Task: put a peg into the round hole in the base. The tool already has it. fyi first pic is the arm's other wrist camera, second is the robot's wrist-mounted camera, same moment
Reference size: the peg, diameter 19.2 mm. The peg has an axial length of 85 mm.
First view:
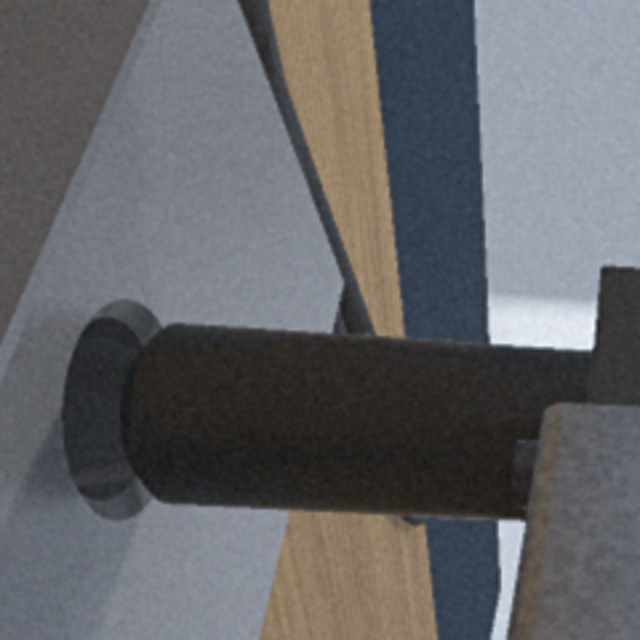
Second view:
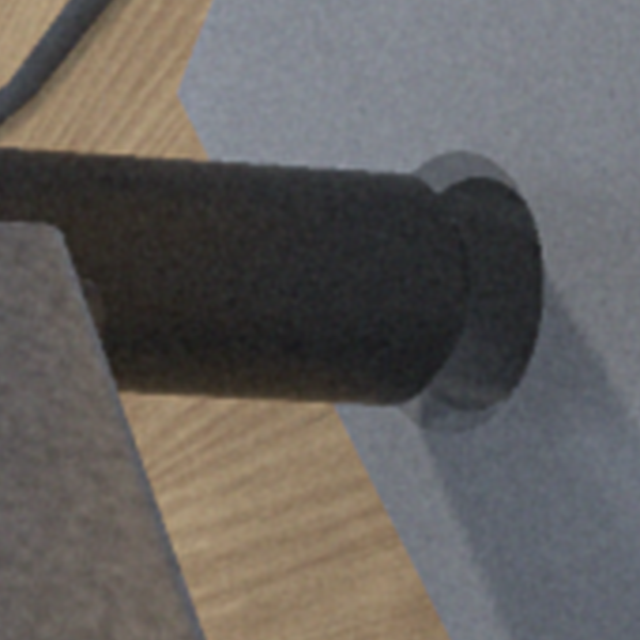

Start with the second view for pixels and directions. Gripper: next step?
It's lined up and straight, so slide it straight in.
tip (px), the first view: [158, 412]
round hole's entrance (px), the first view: [127, 410]
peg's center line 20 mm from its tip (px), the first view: [352, 424]
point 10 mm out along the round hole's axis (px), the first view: [226, 416]
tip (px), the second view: [410, 290]
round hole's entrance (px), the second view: [445, 292]
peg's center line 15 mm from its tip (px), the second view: [234, 280]
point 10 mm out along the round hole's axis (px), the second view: [329, 285]
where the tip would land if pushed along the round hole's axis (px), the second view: [445, 292]
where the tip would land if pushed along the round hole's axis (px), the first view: [127, 411]
